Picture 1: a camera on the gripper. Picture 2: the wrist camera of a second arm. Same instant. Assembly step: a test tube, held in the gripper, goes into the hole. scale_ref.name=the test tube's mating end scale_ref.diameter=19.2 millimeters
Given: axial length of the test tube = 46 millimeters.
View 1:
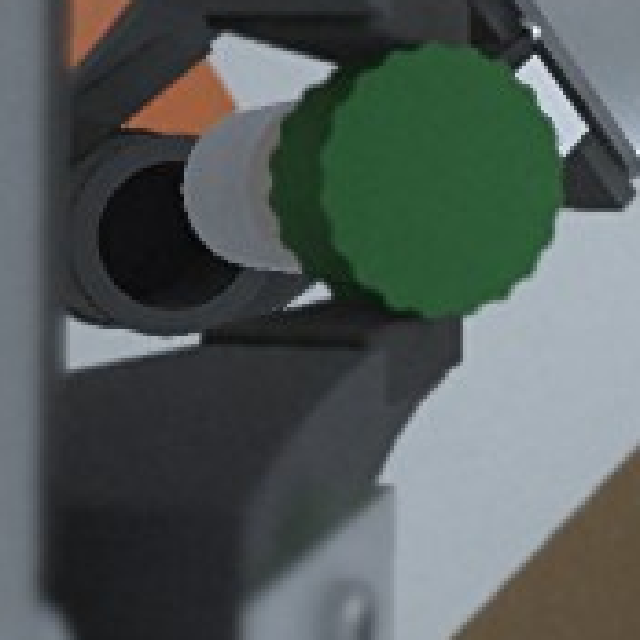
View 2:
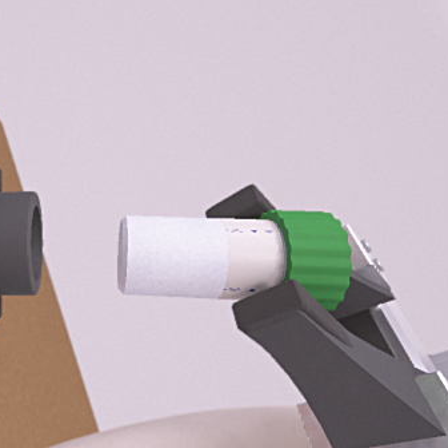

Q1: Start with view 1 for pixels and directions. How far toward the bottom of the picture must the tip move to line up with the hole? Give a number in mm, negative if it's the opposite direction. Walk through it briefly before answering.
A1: Tip at [262, 188], hole at [178, 235]
Gap along the axis ≈ 21.6 mm
Pushed straight in, it lands at [202, 186]
Its miss has a component of 50.6 px toward the top of the picture
Scale that way ≈ 7.39 px/mm
Offset = 50.6 / 7.39 = 6.8 mm
Answer: 6.8
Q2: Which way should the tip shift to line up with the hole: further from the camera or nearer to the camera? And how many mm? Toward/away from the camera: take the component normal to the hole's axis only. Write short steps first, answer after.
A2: View 1: tip at [262, 188], hole at [178, 235]
View 2: tip at [119, 254], hole at [36, 243]
Let g be the gap along the axis, d the offset away from view 1's camera, and s the offset downward in view 1
s ≈ -6.8 mm
In view 1 it looks 8.3 mm out along the axis: 0.3 g + 0.95 d + 0.07 s = 8.3
In view 2 it looks 20.4 mm out along the axis: 0.99 g - 0.09 d + 0.1 s = 20.4
Solving: g = 21.5 mm, d = 2.4 mm
Answer: Nearer, 2.4 mm
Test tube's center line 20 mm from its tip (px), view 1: [329, 185]
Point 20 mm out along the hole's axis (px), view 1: [231, 242]
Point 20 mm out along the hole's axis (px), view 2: [112, 243]
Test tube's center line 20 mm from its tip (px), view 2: [203, 258]
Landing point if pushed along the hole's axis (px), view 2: [33, 254]
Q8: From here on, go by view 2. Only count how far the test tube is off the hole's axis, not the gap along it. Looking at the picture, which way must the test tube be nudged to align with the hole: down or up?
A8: Up
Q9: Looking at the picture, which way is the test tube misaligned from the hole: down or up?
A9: Down
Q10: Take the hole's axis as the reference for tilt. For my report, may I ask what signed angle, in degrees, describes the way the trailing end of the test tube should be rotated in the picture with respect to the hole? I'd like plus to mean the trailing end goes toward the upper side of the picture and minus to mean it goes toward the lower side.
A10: +2°
